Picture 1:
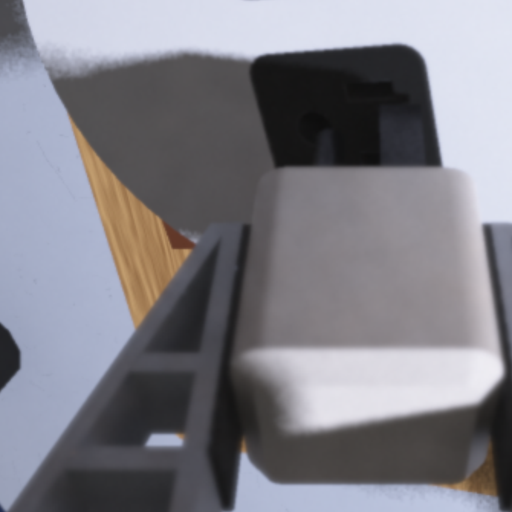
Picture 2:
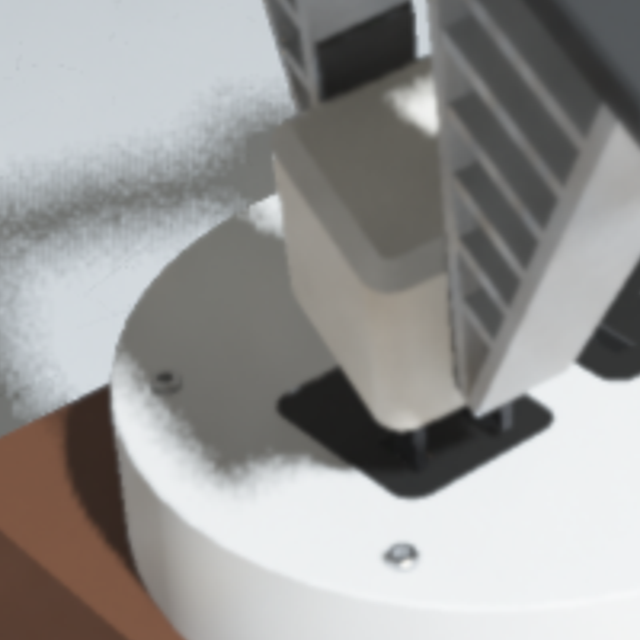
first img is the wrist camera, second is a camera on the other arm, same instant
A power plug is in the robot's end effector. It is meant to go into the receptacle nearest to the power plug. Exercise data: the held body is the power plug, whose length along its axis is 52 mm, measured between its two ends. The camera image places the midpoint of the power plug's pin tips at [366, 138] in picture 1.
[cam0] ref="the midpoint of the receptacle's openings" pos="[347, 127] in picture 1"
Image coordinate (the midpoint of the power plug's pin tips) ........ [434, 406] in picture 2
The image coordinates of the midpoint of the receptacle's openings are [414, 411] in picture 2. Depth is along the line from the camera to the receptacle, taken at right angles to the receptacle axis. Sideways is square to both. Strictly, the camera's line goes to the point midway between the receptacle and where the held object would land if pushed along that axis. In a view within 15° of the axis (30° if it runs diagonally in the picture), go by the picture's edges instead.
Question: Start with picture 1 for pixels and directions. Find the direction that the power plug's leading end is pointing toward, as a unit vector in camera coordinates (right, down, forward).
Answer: [0.00, -0.67, 0.74]

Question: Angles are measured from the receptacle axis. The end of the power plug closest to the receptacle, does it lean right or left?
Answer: It leans left.

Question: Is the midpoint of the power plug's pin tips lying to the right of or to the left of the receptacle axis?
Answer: Right

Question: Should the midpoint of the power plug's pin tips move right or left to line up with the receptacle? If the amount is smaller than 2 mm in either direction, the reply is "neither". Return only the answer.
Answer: Left

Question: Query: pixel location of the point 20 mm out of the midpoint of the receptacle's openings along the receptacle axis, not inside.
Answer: [305, 190]

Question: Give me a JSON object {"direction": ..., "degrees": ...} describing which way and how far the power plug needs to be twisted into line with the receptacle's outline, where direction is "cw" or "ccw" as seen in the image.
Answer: {"direction": "ccw", "degrees": 12.6}

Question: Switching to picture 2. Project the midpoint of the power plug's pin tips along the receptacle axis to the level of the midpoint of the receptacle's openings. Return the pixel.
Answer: [434, 427]

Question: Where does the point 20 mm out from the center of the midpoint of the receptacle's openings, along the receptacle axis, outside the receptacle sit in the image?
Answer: [411, 288]

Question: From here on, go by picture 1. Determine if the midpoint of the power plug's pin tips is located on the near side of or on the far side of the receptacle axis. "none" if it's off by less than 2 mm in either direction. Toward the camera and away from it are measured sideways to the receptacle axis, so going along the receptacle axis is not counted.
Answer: Near side

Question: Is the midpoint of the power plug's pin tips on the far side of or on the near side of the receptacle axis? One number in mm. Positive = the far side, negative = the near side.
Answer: -2.6

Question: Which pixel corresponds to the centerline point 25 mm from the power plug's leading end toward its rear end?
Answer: [366, 255]

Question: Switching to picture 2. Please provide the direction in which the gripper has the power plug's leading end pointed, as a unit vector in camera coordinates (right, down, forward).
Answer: [0.07, 0.50, 0.86]

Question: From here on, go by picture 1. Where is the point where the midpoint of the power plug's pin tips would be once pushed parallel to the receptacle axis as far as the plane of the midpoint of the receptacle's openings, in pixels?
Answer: [372, 128]

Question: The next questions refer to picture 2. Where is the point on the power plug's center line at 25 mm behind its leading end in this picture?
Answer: [425, 295]

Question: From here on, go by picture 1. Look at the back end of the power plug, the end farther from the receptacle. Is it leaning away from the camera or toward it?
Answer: Away

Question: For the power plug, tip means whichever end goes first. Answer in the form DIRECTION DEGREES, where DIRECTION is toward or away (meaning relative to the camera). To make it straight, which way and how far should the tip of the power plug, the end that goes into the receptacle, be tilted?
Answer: away 2.2

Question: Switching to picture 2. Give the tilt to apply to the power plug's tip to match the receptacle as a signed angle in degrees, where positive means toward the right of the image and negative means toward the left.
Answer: -1.7°

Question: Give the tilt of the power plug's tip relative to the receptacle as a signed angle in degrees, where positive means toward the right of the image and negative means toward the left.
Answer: +1.7°
